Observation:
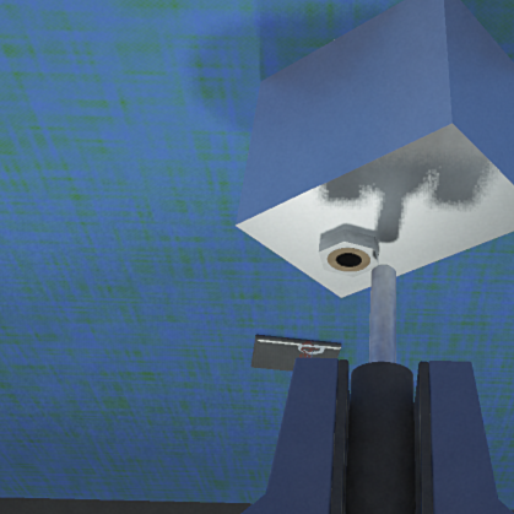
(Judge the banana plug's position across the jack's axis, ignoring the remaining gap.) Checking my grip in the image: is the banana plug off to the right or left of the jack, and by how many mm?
Right, 5.7 mm
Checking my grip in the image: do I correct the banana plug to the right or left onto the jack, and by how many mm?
Left, 5.7 mm
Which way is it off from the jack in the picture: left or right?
Right
